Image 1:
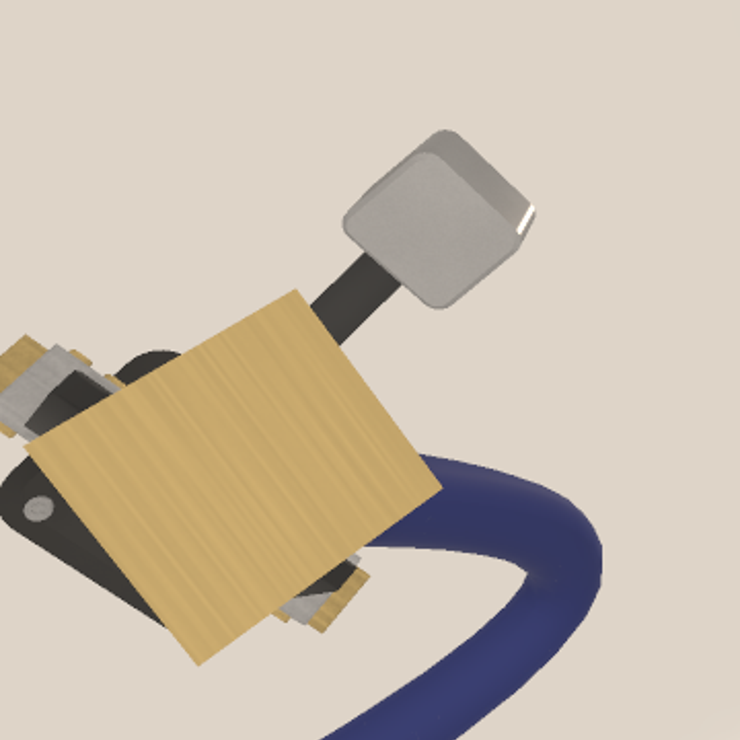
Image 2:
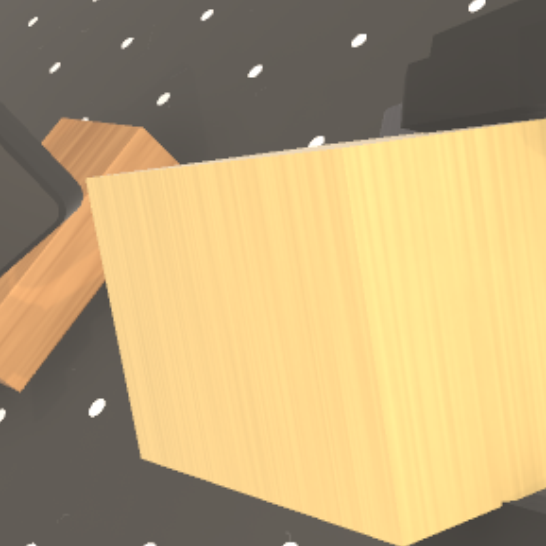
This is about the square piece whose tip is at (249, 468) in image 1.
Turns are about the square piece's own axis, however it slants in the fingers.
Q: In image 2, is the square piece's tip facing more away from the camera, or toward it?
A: away

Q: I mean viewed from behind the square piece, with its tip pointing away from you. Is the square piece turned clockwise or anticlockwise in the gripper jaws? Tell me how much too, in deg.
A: anticlockwise, 15°

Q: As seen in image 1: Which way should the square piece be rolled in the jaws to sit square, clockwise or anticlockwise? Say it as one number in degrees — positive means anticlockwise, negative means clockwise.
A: +15

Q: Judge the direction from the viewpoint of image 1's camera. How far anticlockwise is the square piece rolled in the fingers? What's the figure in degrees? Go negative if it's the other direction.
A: -15

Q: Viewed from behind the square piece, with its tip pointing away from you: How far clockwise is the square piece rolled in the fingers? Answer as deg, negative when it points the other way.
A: -15
